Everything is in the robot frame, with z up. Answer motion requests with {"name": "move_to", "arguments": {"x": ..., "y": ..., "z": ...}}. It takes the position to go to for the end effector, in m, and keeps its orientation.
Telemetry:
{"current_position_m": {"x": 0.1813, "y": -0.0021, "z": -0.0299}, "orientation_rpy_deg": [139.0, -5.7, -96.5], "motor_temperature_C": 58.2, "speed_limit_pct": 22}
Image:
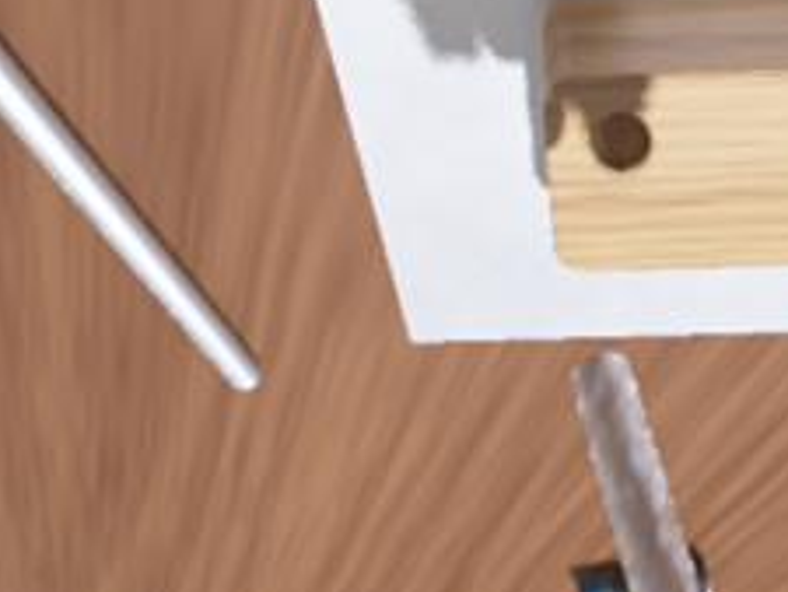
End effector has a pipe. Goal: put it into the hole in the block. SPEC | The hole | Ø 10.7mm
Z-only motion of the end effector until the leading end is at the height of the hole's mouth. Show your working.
Now at {"x": 0.1813, "y": -0.0021, "z": -0.0299}
Move by {"x": 0.0000, "y": 0.0000, "z": -0.0508}
x: 0.1813 + 0.0000 = 0.1813
y: -0.0021 + 0.0000 = -0.0021
z: -0.0299 - 0.0508 = -0.0807
=> {"name": "move_to", "arguments": {"x": 0.1813, "y": -0.0021, "z": -0.0807}}
